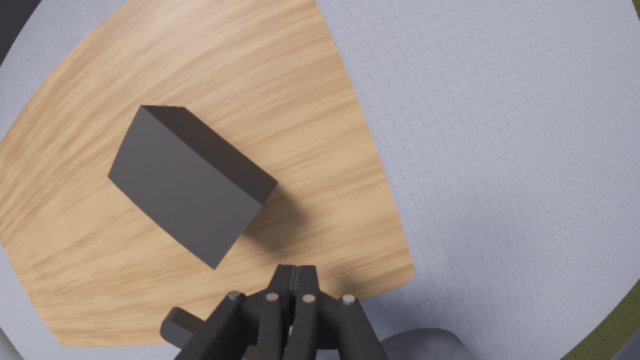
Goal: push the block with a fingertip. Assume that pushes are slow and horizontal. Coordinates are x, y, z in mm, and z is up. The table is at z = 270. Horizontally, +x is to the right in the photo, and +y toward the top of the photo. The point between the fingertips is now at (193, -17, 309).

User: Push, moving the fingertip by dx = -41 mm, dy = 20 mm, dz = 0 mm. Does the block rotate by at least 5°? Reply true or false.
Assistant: true

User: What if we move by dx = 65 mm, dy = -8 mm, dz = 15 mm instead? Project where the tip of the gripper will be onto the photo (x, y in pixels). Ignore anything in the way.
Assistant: (430, 307)

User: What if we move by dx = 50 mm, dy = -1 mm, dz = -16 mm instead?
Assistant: (389, 267)

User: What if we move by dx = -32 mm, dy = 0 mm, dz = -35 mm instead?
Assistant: (250, 250)

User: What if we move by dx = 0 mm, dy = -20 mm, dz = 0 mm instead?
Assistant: (298, 314)
